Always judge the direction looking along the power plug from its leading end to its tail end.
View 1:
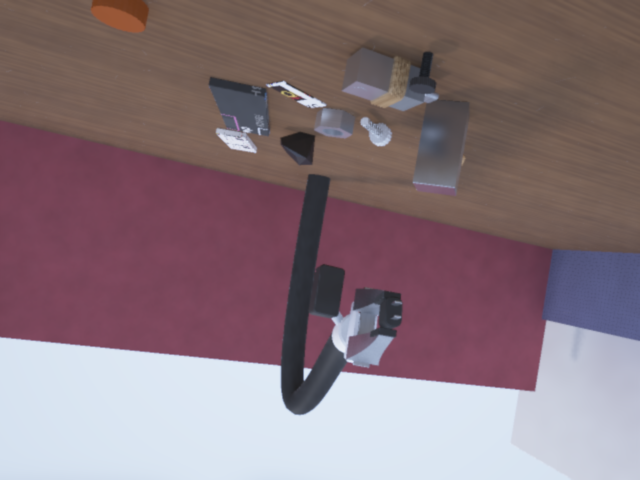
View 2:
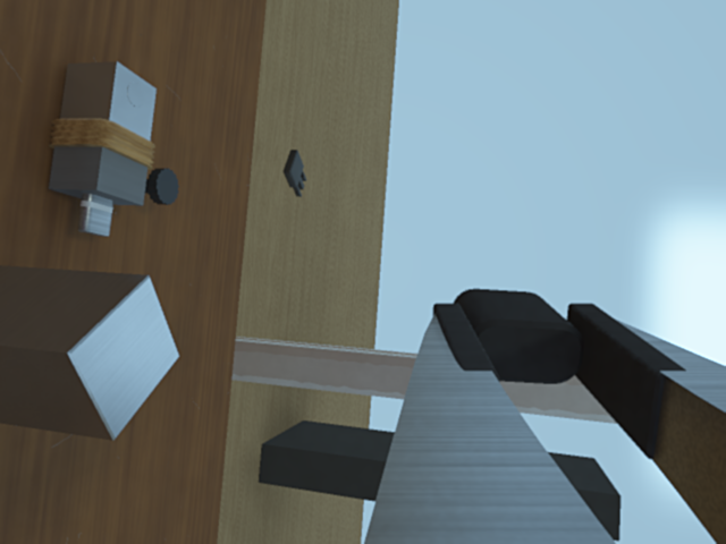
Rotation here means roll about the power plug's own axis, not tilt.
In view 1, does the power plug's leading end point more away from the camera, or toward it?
Toward
